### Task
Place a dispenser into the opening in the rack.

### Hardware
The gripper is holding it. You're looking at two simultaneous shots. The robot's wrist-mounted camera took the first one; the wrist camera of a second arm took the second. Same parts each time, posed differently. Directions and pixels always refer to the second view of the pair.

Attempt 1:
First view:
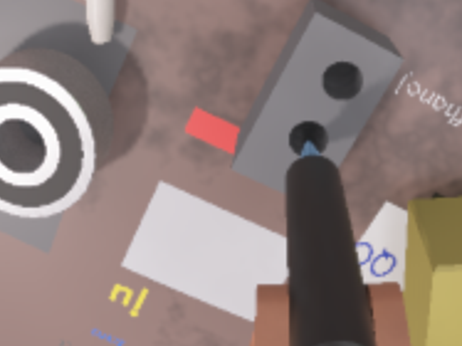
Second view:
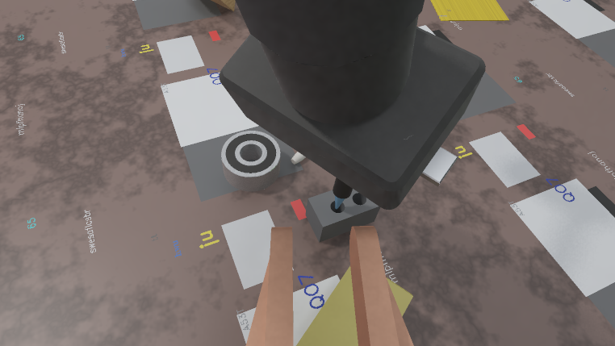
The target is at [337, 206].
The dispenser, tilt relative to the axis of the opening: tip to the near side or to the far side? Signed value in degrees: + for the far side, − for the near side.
-2
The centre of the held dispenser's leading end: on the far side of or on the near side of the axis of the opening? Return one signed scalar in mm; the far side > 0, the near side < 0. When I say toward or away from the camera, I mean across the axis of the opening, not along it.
-1.4
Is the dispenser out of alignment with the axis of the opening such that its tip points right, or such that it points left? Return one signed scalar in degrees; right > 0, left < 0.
-1
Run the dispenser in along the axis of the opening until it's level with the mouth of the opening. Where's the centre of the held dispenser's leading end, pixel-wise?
[336, 208]
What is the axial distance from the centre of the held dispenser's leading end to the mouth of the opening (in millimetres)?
0.2 mm

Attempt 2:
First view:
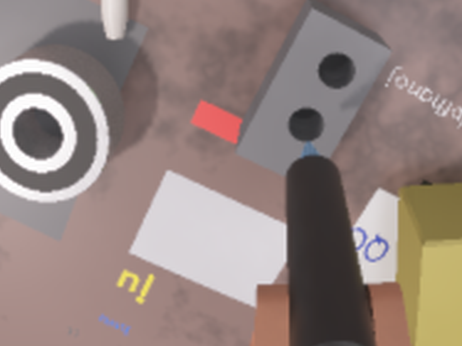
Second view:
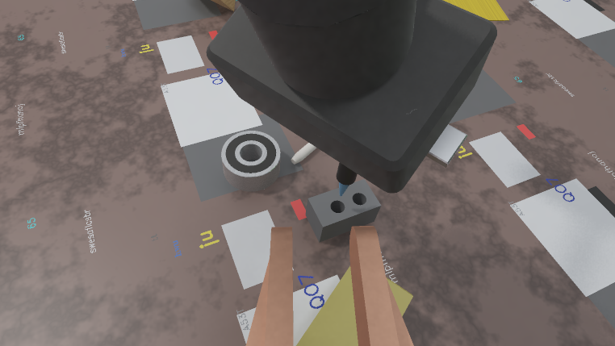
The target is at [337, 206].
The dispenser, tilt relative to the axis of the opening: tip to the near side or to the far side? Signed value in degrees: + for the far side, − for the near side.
0
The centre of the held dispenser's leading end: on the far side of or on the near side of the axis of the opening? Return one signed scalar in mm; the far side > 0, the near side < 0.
0.0
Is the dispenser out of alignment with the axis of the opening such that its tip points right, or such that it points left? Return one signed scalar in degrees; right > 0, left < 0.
0
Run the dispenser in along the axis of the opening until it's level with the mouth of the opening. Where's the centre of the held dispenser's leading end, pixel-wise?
[337, 206]
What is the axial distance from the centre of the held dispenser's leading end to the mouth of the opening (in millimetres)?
15.8 mm

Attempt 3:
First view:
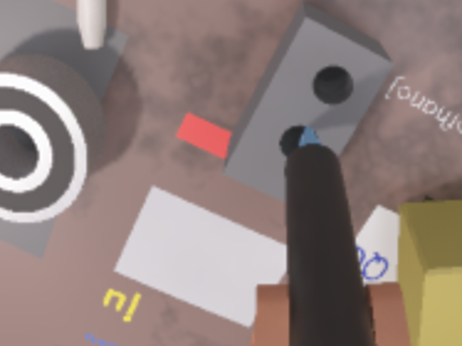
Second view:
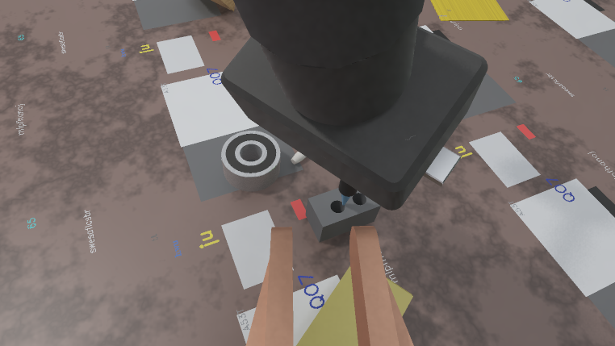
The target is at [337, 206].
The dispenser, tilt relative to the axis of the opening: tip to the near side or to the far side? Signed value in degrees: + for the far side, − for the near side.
2
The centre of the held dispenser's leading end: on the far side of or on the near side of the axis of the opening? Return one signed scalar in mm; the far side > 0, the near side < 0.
3.1
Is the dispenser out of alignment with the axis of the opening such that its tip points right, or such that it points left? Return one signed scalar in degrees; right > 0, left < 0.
1
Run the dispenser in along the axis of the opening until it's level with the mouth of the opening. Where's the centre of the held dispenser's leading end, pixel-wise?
[343, 204]
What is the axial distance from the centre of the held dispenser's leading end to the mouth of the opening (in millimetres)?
0.5 mm

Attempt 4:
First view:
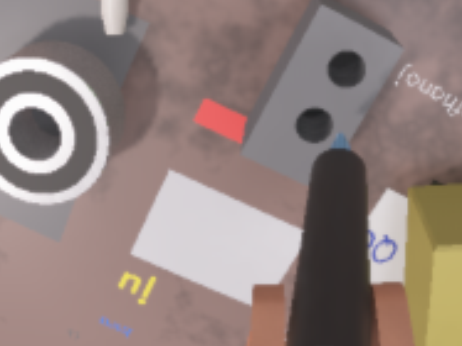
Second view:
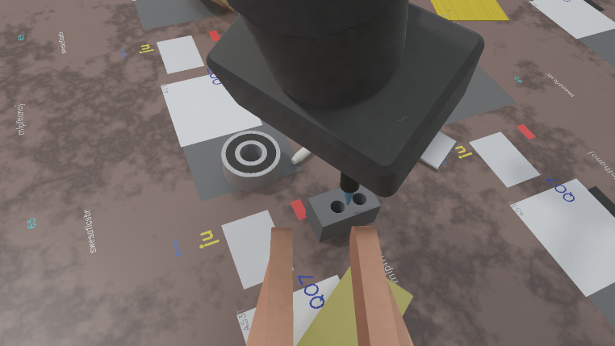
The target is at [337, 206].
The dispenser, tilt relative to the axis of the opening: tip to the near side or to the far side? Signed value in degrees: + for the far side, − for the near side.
-1
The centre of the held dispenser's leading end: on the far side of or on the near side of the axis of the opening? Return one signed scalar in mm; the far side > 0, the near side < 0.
-1.5
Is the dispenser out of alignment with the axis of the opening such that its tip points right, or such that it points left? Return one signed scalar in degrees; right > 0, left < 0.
6
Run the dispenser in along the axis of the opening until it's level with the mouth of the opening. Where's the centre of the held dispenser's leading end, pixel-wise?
[345, 210]
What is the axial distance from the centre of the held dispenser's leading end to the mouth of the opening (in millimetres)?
9.7 mm
